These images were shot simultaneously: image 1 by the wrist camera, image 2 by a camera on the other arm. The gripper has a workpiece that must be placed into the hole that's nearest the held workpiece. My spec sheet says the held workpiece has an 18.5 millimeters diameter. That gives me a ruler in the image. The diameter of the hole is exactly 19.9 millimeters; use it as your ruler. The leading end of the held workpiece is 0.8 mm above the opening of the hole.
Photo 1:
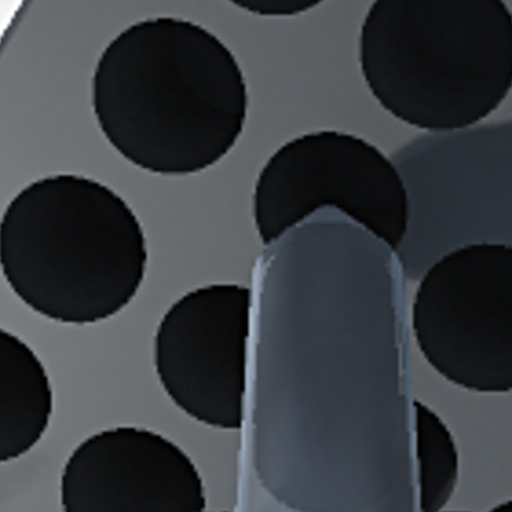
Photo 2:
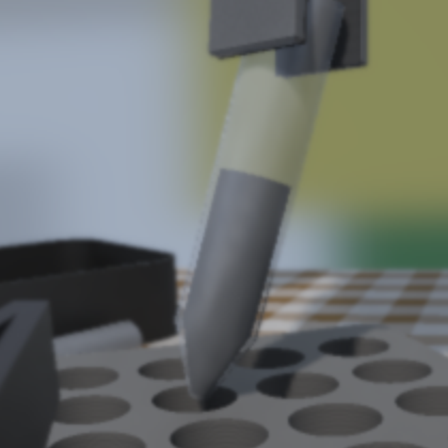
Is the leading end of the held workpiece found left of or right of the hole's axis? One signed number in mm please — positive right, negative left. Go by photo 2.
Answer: 1

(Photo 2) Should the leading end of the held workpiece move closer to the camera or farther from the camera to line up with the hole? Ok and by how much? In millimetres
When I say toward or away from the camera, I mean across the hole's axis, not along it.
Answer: 1 mm farther

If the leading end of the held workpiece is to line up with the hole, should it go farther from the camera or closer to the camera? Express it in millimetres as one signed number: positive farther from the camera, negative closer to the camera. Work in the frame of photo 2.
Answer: 1

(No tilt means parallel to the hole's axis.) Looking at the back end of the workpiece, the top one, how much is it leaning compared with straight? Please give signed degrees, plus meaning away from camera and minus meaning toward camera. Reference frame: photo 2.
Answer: -3.8°

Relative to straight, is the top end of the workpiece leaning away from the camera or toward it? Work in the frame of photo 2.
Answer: It leans 3.8 degrees toward the camera.

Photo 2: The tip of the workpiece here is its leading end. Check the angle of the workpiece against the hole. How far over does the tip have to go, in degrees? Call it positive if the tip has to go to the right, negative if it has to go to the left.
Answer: +16.8°

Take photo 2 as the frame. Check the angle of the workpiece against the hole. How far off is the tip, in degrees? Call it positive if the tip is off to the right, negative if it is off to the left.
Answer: -16.8°
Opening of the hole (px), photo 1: [330, 208]
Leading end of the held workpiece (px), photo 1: [328, 221]
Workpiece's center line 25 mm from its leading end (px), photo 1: [328, 324]
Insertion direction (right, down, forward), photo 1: [0.12, -0.30, 0.95]
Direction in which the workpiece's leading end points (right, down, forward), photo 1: [-0.04, -0.53, 0.85]
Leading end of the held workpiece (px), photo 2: [198, 396]
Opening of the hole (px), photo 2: [194, 398]
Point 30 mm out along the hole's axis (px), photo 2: [187, 270]
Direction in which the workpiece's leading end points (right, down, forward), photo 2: [-0.25, 0.96, 0.10]
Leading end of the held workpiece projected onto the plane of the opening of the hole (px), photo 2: [198, 399]
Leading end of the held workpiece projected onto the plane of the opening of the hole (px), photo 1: [329, 220]

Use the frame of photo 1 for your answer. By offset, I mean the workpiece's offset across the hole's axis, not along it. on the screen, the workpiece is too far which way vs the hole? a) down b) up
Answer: a

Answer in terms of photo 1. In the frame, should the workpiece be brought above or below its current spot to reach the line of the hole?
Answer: Above

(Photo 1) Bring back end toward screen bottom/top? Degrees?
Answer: Toward screen top, 14.4°
